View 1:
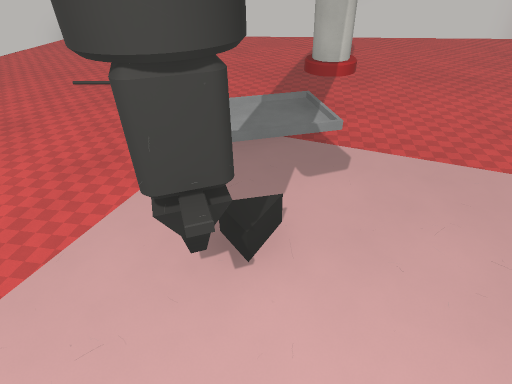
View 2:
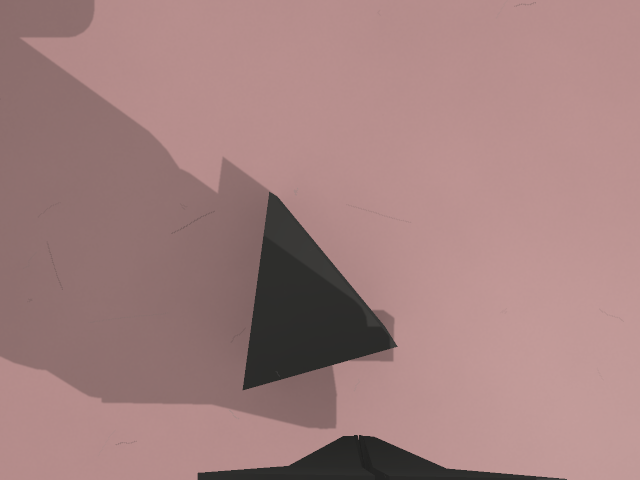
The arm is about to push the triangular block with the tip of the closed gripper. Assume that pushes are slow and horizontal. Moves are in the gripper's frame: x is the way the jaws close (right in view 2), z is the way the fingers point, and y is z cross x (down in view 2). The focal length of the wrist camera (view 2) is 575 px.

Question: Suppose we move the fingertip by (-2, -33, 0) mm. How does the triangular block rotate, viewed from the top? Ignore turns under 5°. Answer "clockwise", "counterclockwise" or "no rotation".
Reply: counterclockwise

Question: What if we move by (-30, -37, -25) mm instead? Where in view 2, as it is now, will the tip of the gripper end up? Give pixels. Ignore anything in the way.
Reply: (217, 314)
